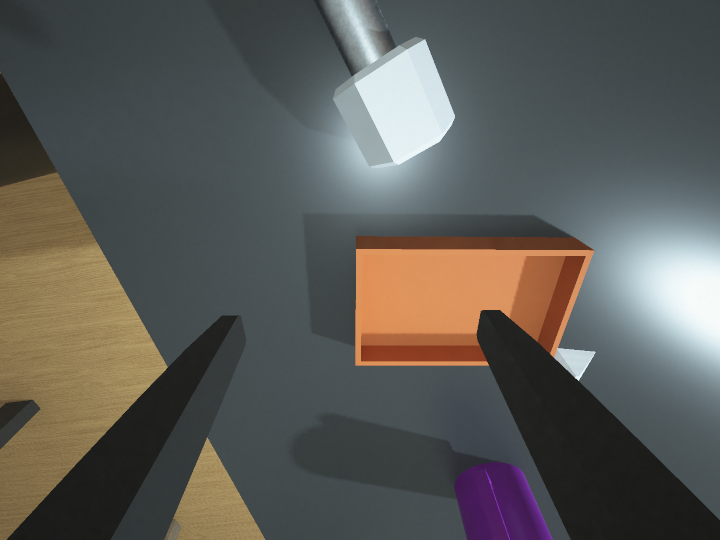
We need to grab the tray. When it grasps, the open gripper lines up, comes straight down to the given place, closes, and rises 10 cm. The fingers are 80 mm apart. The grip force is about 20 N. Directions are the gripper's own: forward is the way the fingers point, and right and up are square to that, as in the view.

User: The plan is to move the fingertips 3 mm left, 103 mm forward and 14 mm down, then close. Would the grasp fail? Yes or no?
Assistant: Yes

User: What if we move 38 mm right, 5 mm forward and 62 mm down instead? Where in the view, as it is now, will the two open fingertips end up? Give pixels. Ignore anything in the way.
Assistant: (359, 432) and (540, 428)

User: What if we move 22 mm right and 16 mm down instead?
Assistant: (311, 360) and (532, 356)

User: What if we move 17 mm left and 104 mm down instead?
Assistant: (248, 499) and (412, 496)

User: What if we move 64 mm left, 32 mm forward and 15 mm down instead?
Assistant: (127, 313) and (307, 309)

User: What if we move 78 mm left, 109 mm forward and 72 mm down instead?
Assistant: (199, 316) and (308, 314)

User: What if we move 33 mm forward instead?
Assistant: (266, 279) and (453, 275)

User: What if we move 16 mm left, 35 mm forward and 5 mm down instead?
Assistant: (233, 288) and (415, 284)
